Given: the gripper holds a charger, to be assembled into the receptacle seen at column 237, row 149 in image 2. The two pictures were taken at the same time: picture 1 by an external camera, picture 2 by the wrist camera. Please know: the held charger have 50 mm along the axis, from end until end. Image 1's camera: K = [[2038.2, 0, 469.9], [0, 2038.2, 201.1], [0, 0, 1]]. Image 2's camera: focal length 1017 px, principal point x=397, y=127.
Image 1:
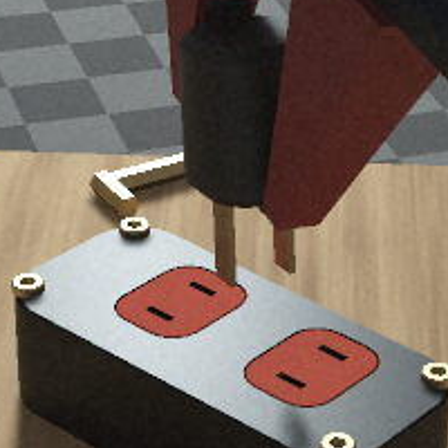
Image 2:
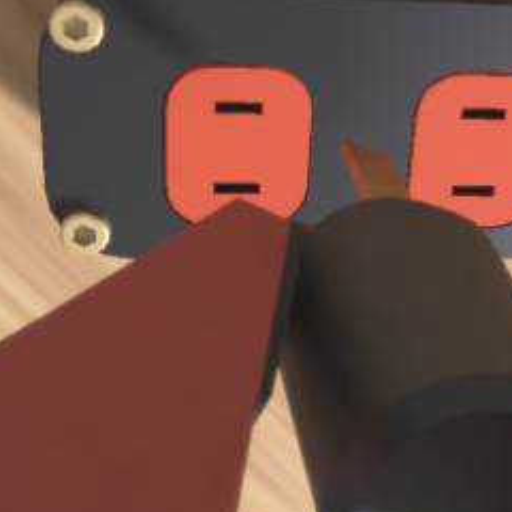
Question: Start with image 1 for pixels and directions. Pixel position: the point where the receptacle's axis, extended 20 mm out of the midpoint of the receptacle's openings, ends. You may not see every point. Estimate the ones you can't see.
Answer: x=315, y=281

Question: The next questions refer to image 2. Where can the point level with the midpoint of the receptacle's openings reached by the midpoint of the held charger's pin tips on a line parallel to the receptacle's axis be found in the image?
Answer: x=329, y=134

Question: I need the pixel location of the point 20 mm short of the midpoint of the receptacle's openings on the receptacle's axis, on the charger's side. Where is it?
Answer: x=239, y=219

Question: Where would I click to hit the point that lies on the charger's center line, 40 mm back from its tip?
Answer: x=437, y=418

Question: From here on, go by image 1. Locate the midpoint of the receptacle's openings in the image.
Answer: x=312, y=366

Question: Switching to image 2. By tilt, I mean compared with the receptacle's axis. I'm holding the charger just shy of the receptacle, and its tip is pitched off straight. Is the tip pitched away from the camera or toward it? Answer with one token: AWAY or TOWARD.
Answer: TOWARD

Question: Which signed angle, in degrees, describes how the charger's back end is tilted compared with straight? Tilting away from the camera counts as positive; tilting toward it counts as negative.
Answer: +5.9°

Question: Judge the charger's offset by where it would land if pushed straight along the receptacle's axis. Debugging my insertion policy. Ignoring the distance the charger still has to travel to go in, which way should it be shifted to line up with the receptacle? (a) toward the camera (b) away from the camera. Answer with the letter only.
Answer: b

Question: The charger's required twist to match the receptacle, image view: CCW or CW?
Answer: CCW

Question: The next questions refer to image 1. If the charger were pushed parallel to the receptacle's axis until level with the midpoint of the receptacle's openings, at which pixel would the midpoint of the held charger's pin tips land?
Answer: x=254, y=347

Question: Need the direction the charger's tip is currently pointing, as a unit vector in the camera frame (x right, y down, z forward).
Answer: [-0.01, 0.93, 0.37]

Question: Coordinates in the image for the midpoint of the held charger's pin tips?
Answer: x=255, y=275

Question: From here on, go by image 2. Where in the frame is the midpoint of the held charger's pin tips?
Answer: x=341, y=190

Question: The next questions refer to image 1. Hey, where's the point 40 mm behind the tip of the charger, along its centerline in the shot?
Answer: x=249, y=81

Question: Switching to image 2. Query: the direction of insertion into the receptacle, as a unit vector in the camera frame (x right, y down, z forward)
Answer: [-0.15, -0.42, 0.90]

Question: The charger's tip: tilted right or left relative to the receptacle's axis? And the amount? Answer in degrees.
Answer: left, 7.1 degrees

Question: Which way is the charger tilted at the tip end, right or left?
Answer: Left

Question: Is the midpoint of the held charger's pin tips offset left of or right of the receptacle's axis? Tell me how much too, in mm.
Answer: right, 13.1 mm

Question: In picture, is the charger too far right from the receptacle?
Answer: Yes

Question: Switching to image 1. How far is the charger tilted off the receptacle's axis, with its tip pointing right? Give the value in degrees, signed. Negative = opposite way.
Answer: 3.0

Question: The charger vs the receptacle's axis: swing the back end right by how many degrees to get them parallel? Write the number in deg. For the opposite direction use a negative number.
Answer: 3.0

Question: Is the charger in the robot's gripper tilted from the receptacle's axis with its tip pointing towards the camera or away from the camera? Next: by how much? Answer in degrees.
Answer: towards, 8.8 degrees

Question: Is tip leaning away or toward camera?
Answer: toward
